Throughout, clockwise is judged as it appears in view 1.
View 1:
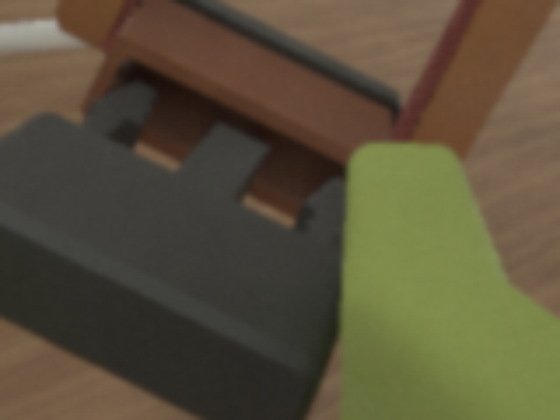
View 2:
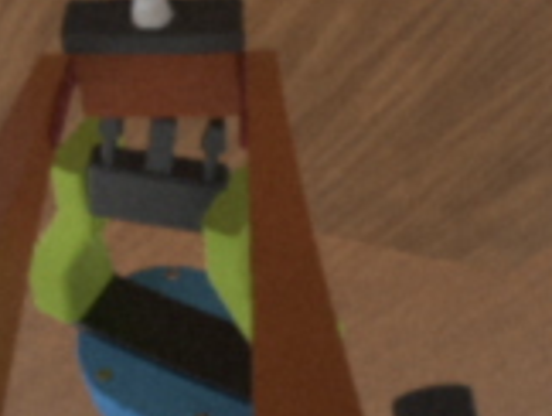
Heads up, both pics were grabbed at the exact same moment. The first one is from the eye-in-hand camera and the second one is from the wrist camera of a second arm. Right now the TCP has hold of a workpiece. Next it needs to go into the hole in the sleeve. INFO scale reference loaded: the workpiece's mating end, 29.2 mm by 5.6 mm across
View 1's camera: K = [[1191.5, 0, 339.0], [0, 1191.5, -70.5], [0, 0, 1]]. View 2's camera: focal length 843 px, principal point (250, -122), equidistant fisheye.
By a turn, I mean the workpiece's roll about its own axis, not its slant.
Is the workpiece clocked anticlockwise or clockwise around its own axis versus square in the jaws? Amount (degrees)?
clockwise, 22°
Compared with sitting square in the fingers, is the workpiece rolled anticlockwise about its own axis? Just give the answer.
no
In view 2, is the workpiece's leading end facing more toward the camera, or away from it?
toward
